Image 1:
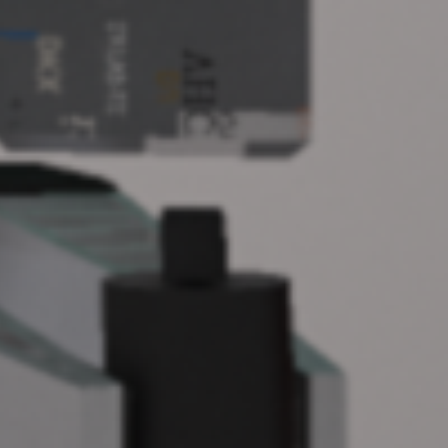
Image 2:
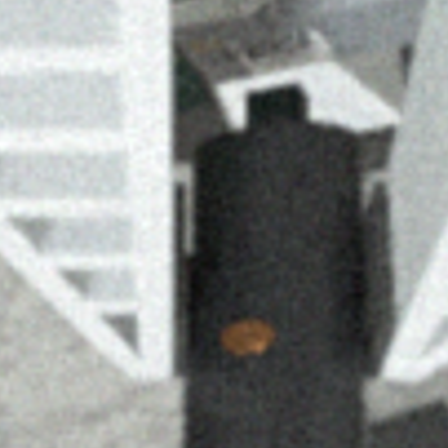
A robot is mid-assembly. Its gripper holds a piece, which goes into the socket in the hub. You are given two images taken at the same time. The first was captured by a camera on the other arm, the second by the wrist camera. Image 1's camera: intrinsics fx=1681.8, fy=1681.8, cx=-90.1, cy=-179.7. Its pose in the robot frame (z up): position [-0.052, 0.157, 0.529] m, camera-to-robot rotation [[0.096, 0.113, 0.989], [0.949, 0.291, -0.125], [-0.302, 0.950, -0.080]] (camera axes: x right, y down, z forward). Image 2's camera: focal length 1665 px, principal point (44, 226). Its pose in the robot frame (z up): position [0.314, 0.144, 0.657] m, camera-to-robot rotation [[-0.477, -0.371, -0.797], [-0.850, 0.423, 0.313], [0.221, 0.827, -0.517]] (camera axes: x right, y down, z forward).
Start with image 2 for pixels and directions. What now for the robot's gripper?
Swing the piece's rear end 2 deg right, pivoting on its tip. Twist it 3 deg clockwise, as seen from its rear end. Then slide it straight in.

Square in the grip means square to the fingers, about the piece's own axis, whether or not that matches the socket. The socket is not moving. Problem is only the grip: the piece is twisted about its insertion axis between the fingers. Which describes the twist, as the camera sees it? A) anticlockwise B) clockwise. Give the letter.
A

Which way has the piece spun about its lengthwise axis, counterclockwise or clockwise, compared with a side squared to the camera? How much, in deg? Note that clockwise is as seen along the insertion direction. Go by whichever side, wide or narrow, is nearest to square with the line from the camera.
Unclear from this view: somewhere between 17 deg counterclockwise and 50 deg counterclockwise. I'd look again from closer, or from another side.
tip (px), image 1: (191, 206)
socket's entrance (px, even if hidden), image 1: (191, 152)
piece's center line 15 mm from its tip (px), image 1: (197, 342)
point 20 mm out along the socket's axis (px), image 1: (191, 331)
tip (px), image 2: (277, 89)
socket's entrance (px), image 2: (275, 45)
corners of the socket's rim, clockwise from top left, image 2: (237, 45), (303, 30), (314, 45), (248, 60)
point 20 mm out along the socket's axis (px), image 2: (280, 193)
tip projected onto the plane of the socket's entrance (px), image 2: (275, 45)
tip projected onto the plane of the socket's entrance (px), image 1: (191, 152)

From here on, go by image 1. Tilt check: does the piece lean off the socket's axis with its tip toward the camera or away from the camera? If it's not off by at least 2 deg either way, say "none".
none
